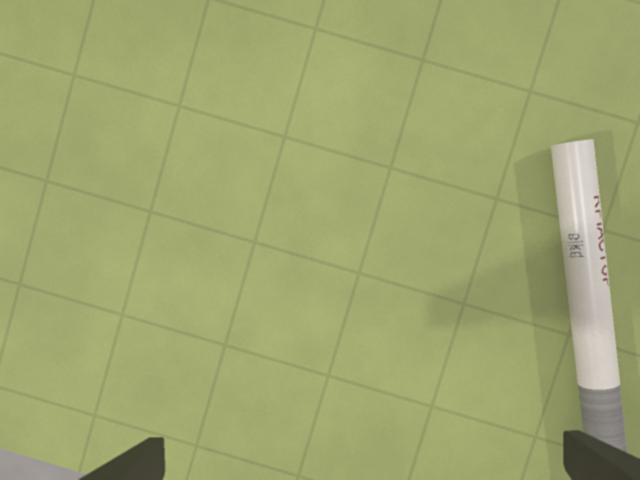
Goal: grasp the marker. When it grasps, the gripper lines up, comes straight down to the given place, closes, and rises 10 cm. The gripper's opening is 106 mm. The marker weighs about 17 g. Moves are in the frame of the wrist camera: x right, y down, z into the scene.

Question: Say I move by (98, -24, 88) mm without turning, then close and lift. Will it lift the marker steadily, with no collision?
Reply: Yes.

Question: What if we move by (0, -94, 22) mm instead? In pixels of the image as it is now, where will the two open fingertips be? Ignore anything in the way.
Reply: (183, 120) and (533, 110)

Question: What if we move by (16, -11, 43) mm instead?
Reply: (244, 377) and (558, 371)

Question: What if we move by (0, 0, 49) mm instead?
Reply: (200, 405) and (506, 399)

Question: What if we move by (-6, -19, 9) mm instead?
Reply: (152, 377) and (529, 369)

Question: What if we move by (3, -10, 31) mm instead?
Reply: (198, 389) and (531, 383)

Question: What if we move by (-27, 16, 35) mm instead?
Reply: (110, 466) and (436, 461)
